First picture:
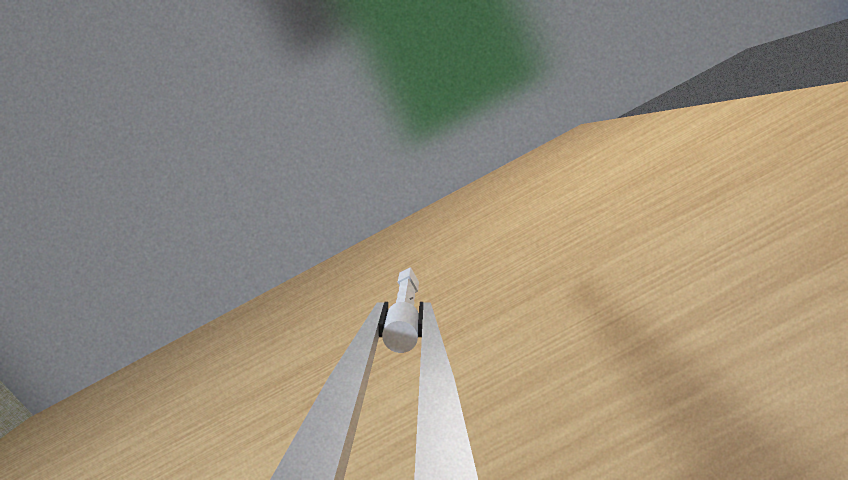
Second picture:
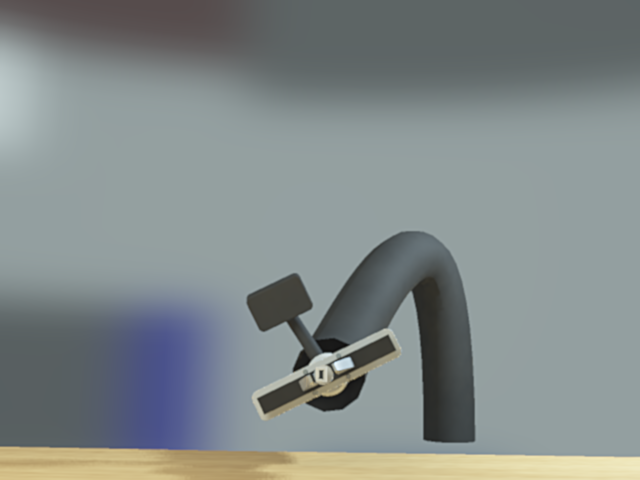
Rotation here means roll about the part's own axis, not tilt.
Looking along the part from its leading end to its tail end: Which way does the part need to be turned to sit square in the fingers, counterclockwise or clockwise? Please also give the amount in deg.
27 deg counterclockwise
